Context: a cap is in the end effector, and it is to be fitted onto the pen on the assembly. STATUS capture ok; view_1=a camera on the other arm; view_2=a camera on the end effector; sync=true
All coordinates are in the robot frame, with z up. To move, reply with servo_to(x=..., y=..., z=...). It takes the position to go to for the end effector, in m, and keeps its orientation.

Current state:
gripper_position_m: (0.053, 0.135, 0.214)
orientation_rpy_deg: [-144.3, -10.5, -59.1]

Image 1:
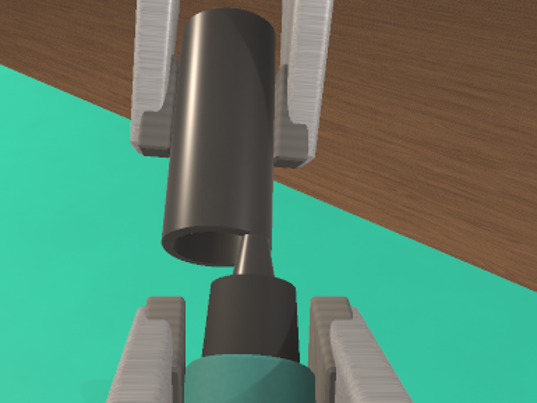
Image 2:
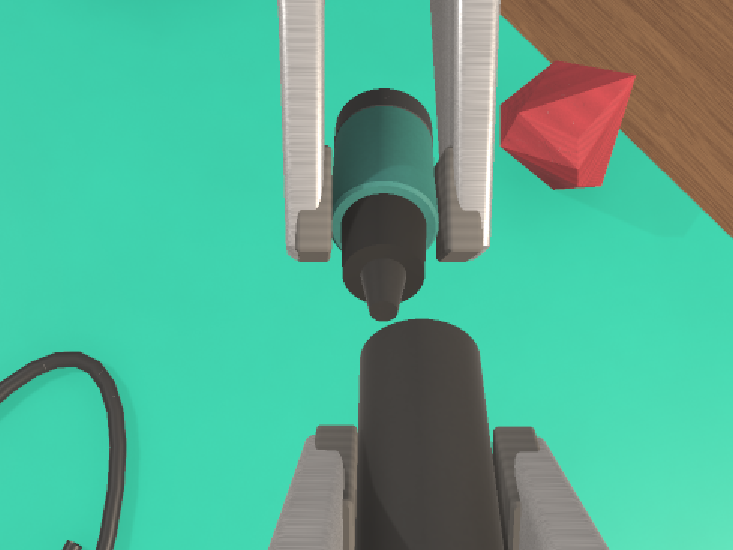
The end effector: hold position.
servo_to(x=0.053, y=0.135, z=0.214)
